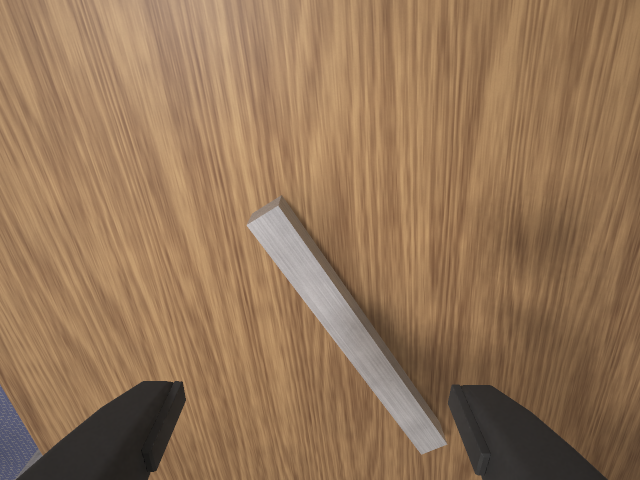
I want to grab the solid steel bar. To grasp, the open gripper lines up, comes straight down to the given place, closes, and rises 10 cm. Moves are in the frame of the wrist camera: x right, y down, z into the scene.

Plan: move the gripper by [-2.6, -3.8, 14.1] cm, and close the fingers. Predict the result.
It swings in the fingers, since they grip too far from its center of mass.

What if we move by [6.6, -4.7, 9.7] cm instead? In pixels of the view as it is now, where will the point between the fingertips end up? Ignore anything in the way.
[445, 222]

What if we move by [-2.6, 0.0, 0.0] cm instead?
[216, 391]

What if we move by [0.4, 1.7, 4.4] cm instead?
[327, 388]
